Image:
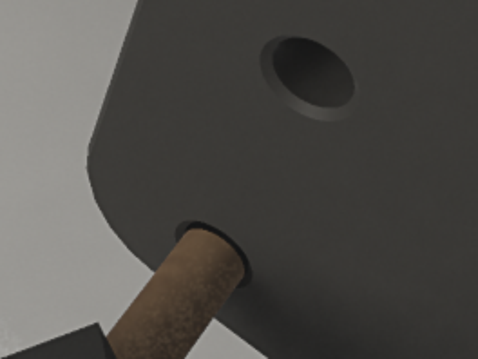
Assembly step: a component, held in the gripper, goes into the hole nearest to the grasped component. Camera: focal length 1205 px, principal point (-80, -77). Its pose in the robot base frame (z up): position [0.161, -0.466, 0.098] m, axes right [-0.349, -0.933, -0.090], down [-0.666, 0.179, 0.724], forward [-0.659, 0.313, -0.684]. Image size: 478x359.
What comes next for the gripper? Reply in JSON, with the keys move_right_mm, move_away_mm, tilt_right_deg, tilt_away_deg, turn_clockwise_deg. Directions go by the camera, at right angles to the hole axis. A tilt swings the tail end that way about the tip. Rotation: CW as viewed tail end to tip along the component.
{"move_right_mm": -0.1, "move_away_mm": 0.1, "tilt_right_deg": 0, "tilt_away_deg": 0, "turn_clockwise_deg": 0}
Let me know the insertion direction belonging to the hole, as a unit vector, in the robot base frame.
[-0.24, -0.52, -0.82]
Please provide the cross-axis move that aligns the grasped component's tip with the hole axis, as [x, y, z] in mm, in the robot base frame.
[0.0, 0.1, -0.1]
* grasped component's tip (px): (213, 255)
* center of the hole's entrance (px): (212, 254)
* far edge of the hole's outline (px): (201, 269)
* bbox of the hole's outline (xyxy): [181, 226, 245, 282]
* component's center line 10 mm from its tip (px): (161, 325)
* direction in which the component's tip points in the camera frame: [0.64, -0.52, 0.56]
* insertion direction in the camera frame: [0.64, -0.52, 0.56]
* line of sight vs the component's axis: 57 degrees
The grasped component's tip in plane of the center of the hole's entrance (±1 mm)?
yes
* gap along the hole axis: 0 mm
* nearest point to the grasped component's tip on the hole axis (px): (212, 255)
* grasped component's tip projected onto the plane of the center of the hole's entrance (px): (214, 254)
